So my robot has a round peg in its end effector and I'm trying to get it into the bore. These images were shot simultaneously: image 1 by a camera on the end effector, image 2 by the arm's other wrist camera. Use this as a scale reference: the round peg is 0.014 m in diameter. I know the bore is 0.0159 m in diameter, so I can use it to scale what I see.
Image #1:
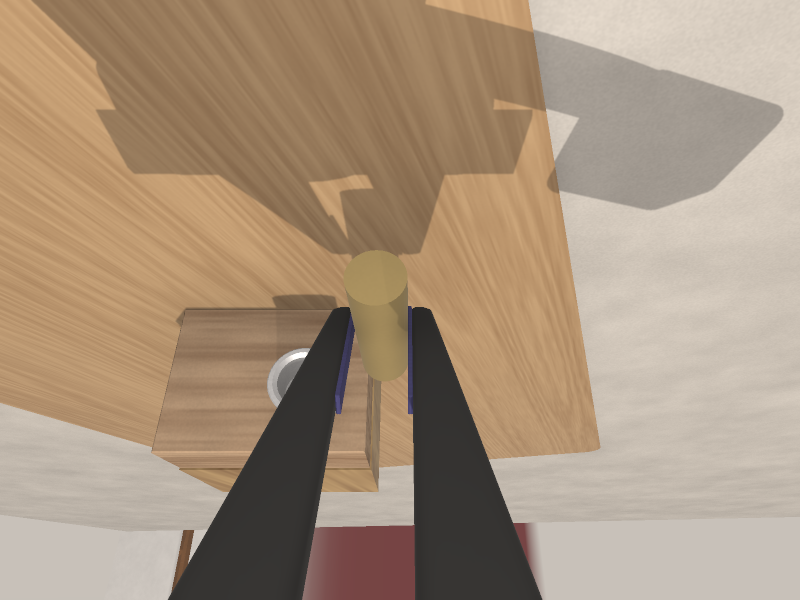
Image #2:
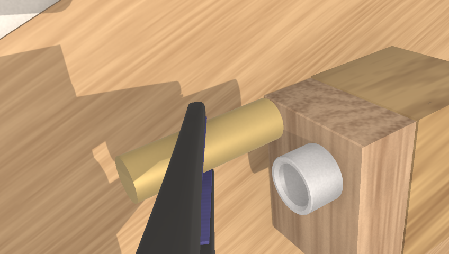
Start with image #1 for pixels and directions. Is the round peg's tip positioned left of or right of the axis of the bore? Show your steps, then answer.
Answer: Tip at (385, 359), bore at (302, 379)
Gap along the axis ≈ 3.2 mm
Pushed straight in, it lands at (386, 363)
Its miss has a component of 84.9 px right
Scale that way ≈ 3.3 px/mm
Offset = 84.9 / 3.3 = 25.7 mm
Answer: Right
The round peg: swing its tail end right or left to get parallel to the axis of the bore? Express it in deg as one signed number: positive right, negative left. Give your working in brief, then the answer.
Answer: Tip at (385, 359)
30 mm back along its center line: (380, 316)
If it were straight, that would be at (381, 313)
The difference has a component of 1.6 px left
At about 3.95 px/mm, that's 1.6 / 3.95 = 0.4 mm
Its tail end leans asin(0.4 / 30) = 1° that way, so its tip points right
Answer: +1
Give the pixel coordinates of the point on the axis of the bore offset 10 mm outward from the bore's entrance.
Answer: (296, 367)
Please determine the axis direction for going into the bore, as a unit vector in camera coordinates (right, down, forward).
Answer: [0.00, 0.49, 0.87]
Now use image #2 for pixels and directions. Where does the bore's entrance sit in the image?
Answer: (290, 186)
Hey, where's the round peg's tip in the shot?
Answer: (269, 118)
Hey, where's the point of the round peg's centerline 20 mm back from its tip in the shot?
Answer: (216, 141)
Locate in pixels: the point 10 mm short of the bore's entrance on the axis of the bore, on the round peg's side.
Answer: (266, 198)
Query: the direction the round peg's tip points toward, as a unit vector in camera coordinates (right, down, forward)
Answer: [0.83, -0.35, 0.44]
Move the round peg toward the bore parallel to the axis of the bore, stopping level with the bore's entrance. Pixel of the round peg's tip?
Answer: (277, 115)
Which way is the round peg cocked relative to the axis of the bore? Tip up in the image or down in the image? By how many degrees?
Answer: 1 degree up
